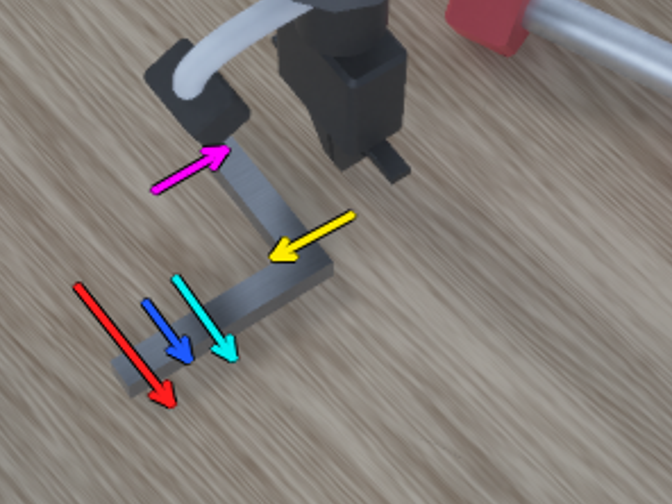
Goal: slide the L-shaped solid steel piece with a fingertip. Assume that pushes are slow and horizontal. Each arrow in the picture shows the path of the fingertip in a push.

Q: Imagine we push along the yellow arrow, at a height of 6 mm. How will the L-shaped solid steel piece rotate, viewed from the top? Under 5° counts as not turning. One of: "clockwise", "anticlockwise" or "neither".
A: neither
